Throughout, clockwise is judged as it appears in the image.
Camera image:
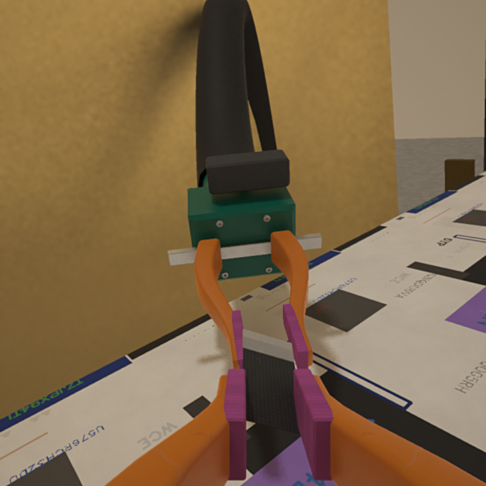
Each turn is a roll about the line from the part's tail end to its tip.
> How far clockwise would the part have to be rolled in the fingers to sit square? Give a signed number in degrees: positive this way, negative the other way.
-20
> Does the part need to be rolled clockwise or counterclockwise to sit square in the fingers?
Counterclockwise
